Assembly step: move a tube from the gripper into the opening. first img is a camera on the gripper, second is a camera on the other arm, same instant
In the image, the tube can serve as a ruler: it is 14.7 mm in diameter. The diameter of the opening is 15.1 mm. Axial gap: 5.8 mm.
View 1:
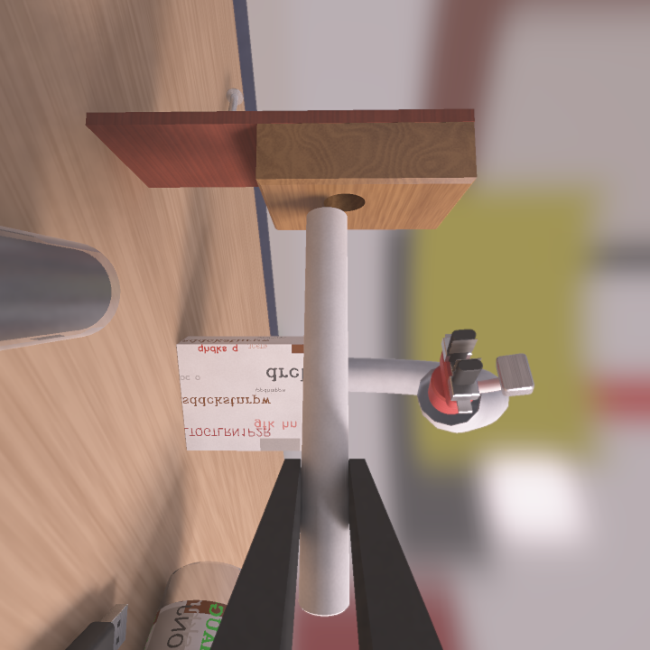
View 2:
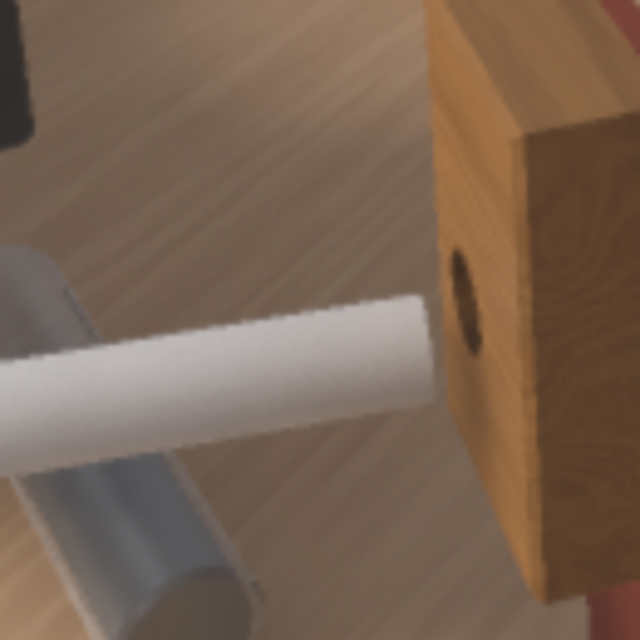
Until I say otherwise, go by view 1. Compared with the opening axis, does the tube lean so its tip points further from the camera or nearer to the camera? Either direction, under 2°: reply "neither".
Further

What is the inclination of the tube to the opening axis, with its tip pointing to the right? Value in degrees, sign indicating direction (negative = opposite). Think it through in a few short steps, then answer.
Tip at (326, 217)
50 mm back along its center line: (325, 355)
If it were straight, that would be at (326, 357)
The difference has a component of 0.7 px to the left
At about 2.96 px/mm, that's 0.7 / 2.96 = 0.2 mm
Its rear end leans asin(0.2 / 50) = 0° that way
Answer: 0

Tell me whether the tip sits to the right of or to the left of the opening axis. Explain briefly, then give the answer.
Tip at (326, 217), opening at (344, 203)
Gap along the axis ≈ 5.8 mm
Pushed straight in, it lands at (326, 202)
Its miss has a component of 17.6 px to the left
Scale that way ≈ 2.76 px/mm
Offset = 17.6 / 2.76 = 6.4 mm
Answer: Left

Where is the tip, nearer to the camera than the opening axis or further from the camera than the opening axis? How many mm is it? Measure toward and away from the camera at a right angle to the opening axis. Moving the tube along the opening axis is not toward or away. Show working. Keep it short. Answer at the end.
View 1: tip at (326, 217), opening at (344, 203)
View 2: tip at (426, 348), opening at (465, 302)
Let g be the gap along the axis, d the offset away from view 1's camera, and s the offset to the right in view 1
s ≈ -6.4 mm
In view 1 it looks 4.9 mm out along the axis: 0.91 g + 0.41 d + 0.01 s = 4.9
In view 2 it looks 6.5 mm out along the axis: 0.98 g - 0.16 d - 0.11 s = 6.5
Solving: g = 5.8 mm, d = -0.7 mm
Answer: Nearer, 0.7 mm
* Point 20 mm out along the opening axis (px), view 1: (344, 256)
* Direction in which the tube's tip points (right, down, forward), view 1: [0.01, -0.97, 0.22]
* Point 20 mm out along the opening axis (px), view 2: (321, 335)
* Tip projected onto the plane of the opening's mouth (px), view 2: (466, 338)

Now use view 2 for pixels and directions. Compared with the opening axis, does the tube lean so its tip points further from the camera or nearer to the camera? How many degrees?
Nearer, 5°

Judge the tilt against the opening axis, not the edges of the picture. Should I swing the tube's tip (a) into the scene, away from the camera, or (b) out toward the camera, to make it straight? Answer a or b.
a
